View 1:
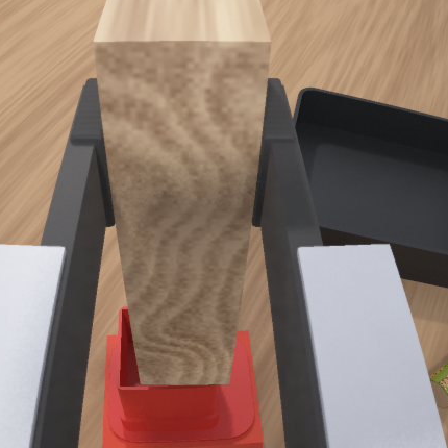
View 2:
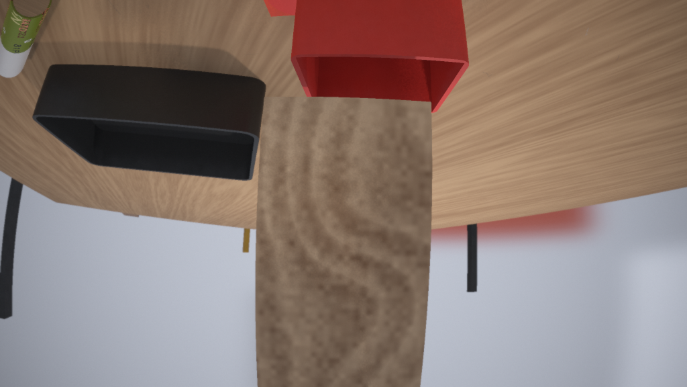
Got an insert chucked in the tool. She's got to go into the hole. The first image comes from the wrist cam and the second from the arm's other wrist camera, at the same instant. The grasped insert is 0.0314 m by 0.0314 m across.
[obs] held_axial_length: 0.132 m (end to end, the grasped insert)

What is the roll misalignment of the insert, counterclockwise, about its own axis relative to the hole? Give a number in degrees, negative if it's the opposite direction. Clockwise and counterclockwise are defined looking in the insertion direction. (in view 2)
-2.7
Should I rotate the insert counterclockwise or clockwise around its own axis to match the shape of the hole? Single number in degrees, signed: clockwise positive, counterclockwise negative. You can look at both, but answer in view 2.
-2.7
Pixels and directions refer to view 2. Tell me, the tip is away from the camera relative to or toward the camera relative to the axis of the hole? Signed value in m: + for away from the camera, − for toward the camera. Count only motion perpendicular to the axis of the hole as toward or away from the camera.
-0.0072
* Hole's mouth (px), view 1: [166, 345]
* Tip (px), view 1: [185, 347]
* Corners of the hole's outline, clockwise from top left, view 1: [122, 309], [208, 306], [214, 383], [119, 386]
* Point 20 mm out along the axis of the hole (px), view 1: [164, 318]
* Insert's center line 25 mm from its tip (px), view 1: [184, 311]
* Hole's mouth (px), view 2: [377, 88]
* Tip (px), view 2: [347, 120]
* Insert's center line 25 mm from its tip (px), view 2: [343, 231]
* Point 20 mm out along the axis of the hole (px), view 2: [376, 165]
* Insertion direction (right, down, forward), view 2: [0.03, -1.00, 0.07]
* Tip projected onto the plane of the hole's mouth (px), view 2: [348, 76]
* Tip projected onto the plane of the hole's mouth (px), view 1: [185, 360]
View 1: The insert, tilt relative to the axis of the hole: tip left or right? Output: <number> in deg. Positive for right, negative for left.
0.0
